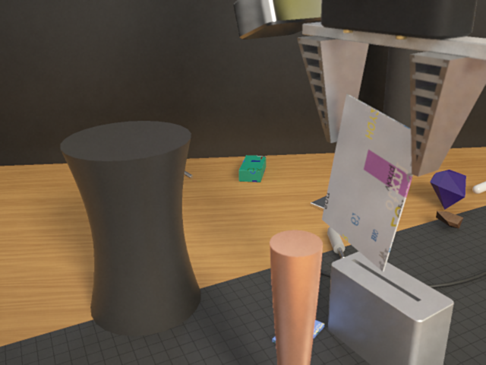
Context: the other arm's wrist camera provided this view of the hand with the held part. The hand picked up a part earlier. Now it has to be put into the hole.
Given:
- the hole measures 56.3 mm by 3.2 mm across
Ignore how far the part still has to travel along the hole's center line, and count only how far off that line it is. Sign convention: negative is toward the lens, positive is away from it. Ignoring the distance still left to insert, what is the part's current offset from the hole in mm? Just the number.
-16.4
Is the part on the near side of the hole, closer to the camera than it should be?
Yes
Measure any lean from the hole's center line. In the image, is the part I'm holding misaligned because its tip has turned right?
No
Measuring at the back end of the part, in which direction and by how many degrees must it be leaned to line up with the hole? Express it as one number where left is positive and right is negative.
+8°
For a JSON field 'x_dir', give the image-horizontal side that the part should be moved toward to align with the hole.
right
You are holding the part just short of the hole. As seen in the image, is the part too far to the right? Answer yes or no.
No
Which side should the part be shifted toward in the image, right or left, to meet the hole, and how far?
Right, 21.8 mm
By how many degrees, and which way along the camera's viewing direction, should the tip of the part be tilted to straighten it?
8° toward the camera
